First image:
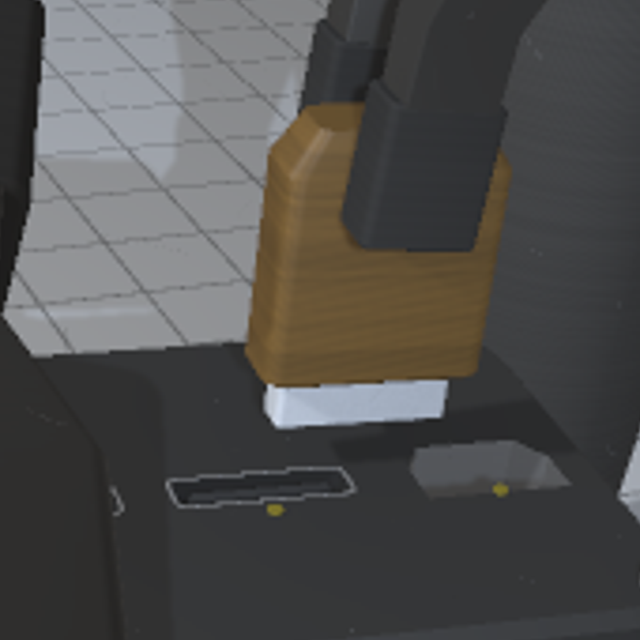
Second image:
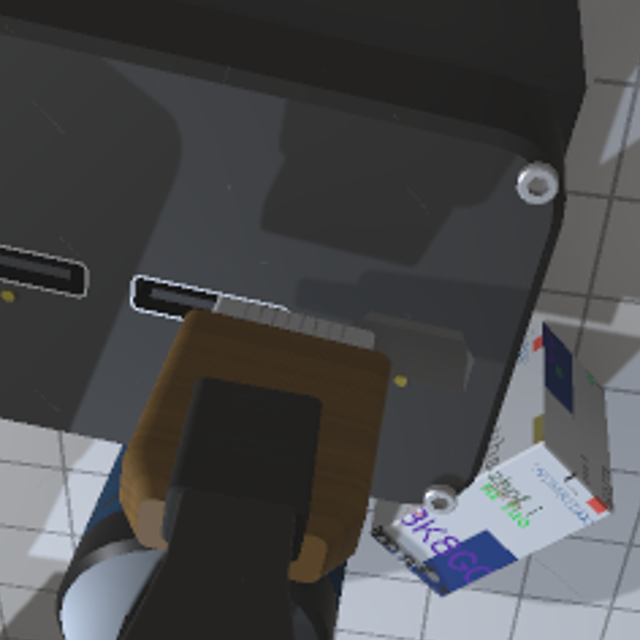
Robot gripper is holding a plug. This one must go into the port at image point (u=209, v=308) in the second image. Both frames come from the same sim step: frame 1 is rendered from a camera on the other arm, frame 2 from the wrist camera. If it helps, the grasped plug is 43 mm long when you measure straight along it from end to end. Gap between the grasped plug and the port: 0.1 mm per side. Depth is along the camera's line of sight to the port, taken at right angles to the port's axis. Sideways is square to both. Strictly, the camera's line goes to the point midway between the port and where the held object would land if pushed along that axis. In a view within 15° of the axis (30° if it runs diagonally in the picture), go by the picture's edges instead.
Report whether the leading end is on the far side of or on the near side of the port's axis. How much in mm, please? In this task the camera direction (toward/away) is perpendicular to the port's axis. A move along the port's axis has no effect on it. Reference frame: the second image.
near side, 7.3 mm
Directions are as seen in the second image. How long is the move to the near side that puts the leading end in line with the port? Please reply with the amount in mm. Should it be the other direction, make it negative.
-7.3
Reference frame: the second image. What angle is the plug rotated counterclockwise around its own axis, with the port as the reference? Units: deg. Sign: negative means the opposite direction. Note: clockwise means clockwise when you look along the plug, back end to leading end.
-1
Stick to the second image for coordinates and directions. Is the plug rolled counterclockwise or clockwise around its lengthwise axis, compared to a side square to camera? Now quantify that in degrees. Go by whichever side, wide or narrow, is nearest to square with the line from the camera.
counterclockwise, 4°
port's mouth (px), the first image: (261, 486)
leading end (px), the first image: (353, 412)
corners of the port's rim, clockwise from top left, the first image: (167, 481), (338, 467), (354, 491), (180, 507)
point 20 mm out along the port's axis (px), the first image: (277, 354)
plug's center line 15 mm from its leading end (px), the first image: (368, 313)
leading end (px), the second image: (294, 327)
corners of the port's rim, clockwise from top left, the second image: (134, 276), (287, 309), (282, 339), (132, 307)
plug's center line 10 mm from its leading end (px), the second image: (282, 369)
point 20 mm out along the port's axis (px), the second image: (176, 389)
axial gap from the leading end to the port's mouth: 7.0 mm
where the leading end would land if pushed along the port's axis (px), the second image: (302, 301)
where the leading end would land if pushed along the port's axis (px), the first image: (346, 457)
